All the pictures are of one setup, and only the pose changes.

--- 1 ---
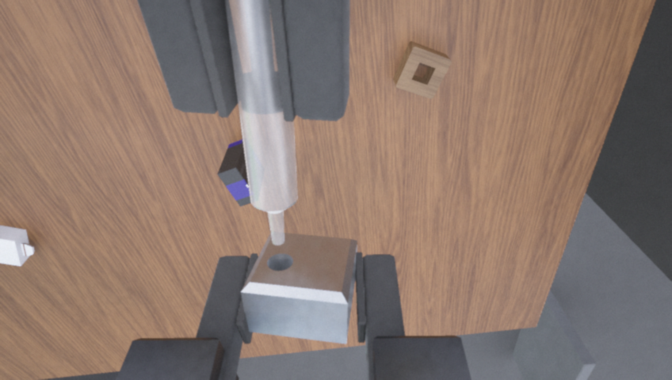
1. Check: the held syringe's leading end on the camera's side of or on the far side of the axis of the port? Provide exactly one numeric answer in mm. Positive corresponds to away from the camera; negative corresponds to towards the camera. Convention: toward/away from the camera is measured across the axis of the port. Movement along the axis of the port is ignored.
0
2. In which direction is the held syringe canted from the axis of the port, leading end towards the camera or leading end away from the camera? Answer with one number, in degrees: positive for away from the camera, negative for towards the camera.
0
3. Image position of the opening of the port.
(280, 262)
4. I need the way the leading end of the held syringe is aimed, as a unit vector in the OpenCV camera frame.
[-0.01, 0.86, 0.50]

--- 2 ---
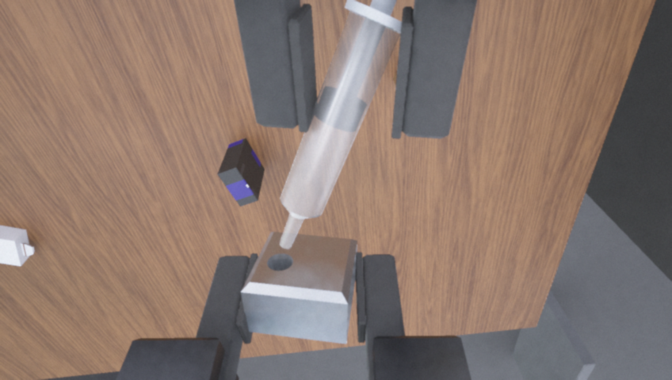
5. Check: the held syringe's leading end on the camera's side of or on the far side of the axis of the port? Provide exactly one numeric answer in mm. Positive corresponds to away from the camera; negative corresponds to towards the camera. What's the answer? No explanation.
1
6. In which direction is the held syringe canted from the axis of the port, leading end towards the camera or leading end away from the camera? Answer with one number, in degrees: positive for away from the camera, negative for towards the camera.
-1
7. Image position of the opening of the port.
(280, 262)
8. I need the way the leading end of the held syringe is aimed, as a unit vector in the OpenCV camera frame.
[-0.37, 0.84, 0.40]

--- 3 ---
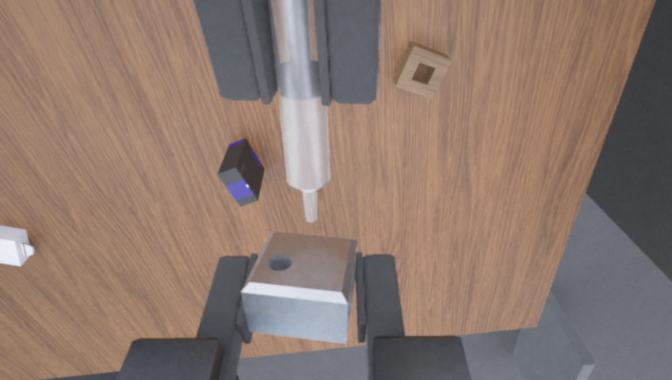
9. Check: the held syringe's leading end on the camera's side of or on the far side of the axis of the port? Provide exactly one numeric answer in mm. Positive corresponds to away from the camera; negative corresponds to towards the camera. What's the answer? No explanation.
8
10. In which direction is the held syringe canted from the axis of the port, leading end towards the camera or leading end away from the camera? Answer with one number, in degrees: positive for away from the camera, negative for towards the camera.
1
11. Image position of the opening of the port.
(280, 262)
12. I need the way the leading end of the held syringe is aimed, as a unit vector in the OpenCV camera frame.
[0.01, 0.85, 0.52]

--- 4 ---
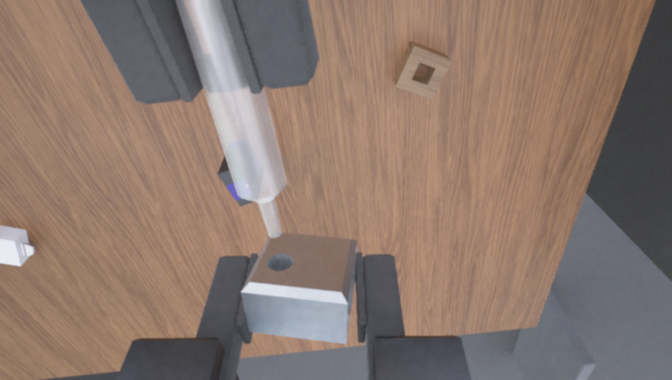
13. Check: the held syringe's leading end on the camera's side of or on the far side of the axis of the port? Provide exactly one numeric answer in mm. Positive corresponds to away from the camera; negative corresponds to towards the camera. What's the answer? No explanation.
-4
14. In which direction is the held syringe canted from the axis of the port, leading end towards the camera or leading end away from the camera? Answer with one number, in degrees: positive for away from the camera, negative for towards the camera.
-3
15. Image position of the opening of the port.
(280, 262)
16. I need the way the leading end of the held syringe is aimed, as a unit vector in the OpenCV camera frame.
[0.14, 0.87, 0.47]

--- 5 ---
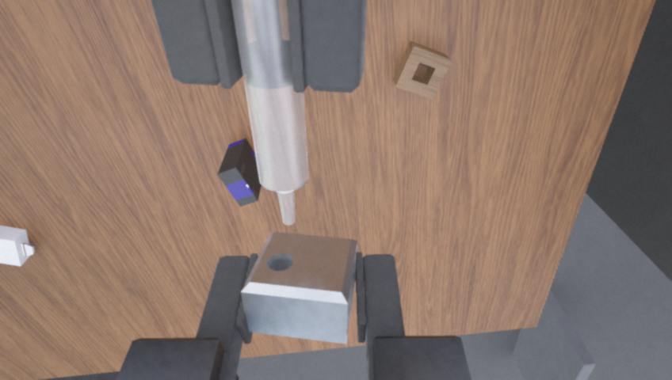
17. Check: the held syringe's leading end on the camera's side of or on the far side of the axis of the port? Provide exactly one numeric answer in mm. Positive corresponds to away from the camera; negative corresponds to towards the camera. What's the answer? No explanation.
-1
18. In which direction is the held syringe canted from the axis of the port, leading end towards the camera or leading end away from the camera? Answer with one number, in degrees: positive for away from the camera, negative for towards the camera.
5
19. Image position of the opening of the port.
(280, 262)
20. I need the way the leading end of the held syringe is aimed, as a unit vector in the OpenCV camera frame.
[0.00, 0.82, 0.58]

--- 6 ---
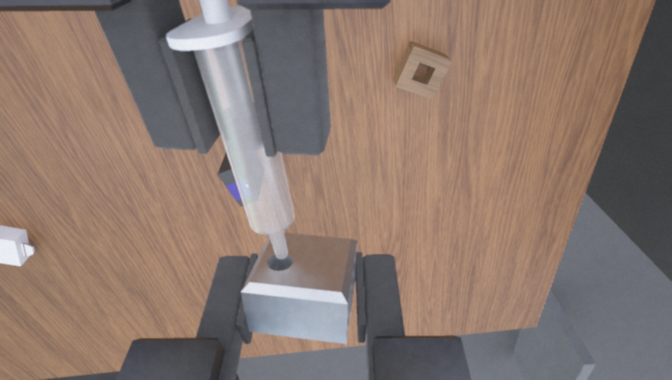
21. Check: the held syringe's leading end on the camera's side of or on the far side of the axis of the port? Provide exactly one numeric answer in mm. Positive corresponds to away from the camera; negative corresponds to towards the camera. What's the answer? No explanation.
1
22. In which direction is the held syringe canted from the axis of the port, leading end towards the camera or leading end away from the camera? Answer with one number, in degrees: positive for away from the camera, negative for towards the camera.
6
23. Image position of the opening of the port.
(280, 262)
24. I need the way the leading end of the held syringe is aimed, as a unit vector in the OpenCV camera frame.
[0.09, 0.79, 0.60]

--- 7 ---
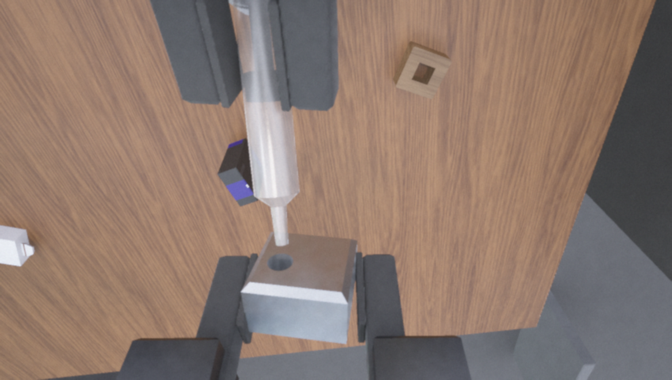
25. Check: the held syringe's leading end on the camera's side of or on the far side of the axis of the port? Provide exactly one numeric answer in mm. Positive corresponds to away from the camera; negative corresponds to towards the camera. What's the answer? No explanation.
-2
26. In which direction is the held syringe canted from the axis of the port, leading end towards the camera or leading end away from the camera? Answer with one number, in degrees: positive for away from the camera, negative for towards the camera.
-22
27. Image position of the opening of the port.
(280, 262)
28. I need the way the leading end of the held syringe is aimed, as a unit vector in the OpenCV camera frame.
[0.07, 0.99, 0.16]

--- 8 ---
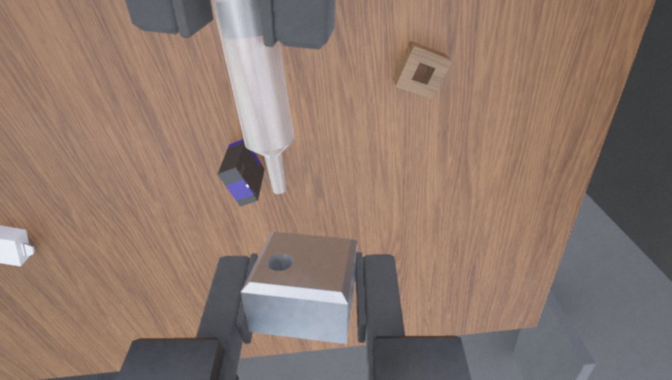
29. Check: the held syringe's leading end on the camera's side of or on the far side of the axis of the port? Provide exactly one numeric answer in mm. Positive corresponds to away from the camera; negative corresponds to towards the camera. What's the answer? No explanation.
2
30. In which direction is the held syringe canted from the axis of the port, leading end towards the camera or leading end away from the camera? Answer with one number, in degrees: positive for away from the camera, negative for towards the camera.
-2
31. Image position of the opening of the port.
(280, 262)
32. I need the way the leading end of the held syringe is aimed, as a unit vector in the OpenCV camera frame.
[0.09, 0.87, 0.49]
